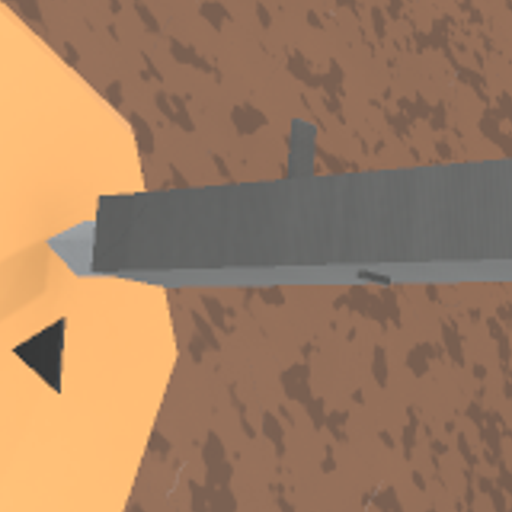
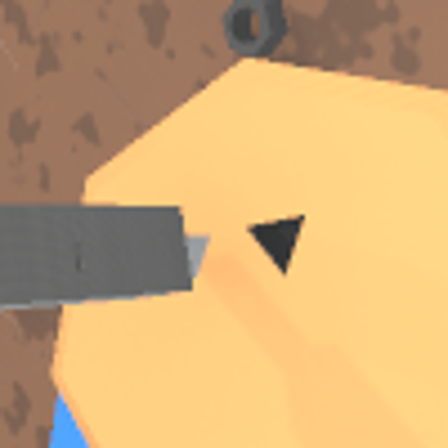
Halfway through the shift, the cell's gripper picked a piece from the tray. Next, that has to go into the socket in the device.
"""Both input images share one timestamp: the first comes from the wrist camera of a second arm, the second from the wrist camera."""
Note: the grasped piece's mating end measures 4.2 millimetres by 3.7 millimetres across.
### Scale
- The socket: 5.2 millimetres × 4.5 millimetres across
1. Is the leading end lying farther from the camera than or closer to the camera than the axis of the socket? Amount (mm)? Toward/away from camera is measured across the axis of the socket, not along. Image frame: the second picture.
8 mm farther
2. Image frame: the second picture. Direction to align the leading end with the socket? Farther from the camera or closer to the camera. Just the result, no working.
Closer
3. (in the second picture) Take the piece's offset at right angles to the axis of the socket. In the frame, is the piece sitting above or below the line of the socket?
Below
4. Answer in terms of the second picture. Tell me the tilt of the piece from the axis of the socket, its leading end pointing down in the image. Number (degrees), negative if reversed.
0
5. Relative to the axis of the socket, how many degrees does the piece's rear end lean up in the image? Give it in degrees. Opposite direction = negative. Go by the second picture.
0
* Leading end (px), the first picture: x=67, y=246
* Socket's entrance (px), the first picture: x=46, y=353
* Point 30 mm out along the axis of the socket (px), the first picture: x=411, y=366
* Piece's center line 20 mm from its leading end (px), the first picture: x=292, y=234
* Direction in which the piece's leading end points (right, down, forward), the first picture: [-0.72, 0.01, 0.69]
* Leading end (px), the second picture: x=193, y=251
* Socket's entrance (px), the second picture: x=278, y=239
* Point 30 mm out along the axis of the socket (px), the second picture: x=118, y=243
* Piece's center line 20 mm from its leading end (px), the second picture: x=85, y=255
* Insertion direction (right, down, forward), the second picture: [0.57, 0.00, 0.82]
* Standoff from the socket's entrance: 1 mm
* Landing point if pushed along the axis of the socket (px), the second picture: x=198, y=251
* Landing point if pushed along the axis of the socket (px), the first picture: x=57, y=247
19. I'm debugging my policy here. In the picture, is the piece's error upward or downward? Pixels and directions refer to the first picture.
Upward
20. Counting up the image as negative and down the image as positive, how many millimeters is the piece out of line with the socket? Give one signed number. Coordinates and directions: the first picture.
-8 mm
